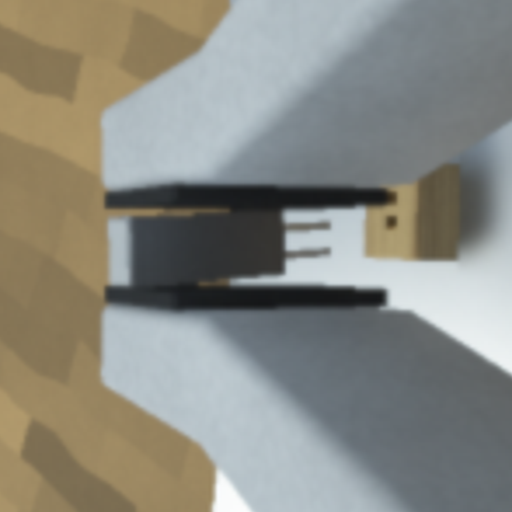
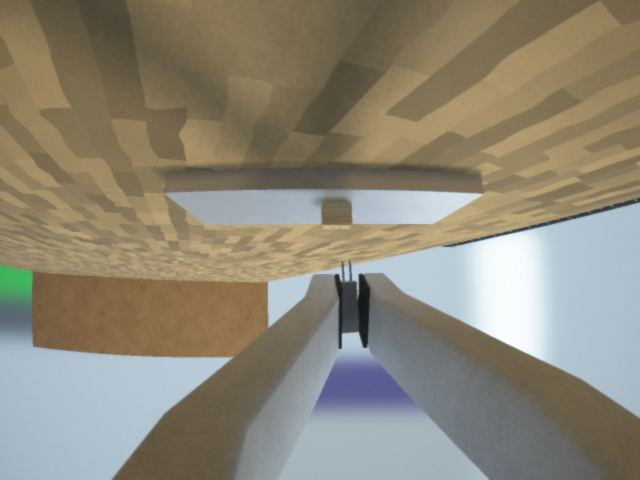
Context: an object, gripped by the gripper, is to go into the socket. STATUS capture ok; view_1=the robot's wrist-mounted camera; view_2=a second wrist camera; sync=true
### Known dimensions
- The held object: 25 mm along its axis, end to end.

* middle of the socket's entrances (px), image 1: (391, 210)
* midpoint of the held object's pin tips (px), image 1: (328, 238)
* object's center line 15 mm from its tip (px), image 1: (210, 246)
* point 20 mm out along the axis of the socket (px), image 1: (270, 205)
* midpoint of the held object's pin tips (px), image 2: (346, 260)
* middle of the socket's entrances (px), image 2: (336, 227)
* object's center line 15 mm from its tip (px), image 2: (348, 303)
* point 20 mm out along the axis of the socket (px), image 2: (337, 284)
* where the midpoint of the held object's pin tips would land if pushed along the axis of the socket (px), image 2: (345, 226)
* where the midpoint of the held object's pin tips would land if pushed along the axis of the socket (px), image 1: (395, 239)
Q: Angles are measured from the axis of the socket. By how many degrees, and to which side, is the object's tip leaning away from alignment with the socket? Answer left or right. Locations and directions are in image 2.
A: 2 degrees, left
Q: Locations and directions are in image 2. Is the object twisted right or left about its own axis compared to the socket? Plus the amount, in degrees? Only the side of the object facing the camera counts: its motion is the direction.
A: Hard to tell from this view: somewhere between 29° left and 5° right. I'd look again from closer, or from another side.
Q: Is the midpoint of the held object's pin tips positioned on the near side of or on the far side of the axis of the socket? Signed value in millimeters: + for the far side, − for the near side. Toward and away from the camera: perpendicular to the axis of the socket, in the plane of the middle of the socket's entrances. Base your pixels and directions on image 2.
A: -0.4
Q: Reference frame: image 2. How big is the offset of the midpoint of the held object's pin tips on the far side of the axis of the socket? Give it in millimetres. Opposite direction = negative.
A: -0.4
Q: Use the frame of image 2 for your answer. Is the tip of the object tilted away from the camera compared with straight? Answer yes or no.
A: no
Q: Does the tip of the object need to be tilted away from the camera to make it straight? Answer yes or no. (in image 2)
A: yes
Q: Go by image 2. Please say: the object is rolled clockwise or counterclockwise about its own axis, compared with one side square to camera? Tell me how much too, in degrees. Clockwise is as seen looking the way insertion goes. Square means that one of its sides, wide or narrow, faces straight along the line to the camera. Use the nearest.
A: Can't tell exactly from this view: probably between 12° clockwise and 37° counterclockwise. I'd look again from closer, or from another side.
